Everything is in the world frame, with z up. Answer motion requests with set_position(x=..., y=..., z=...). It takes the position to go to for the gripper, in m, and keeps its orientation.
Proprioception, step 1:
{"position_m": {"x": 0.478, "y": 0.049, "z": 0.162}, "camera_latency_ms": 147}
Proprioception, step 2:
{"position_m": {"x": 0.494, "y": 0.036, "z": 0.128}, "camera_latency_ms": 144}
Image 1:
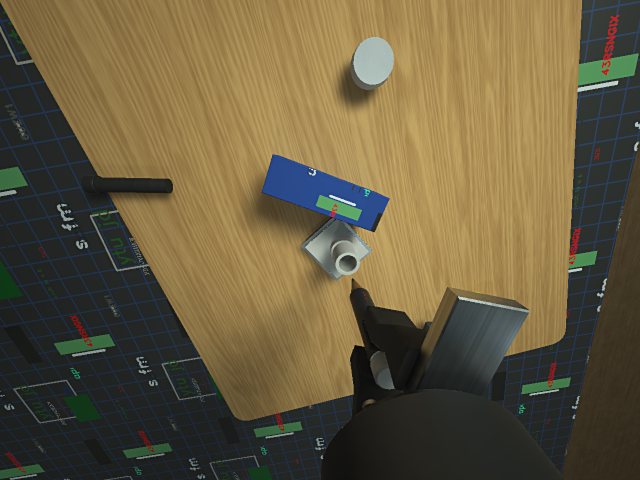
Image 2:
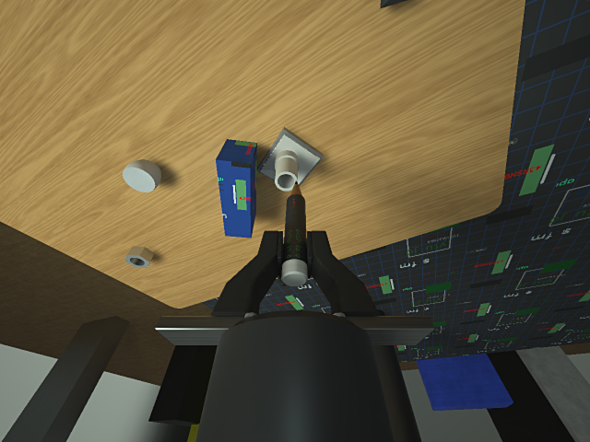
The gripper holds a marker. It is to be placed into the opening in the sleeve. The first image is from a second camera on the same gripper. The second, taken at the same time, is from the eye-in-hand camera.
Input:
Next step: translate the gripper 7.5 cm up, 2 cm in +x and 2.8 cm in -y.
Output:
set_position(x=0.514, y=0.008, z=0.203)
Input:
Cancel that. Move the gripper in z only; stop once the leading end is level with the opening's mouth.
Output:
set_position(x=0.494, y=0.036, z=0.120)
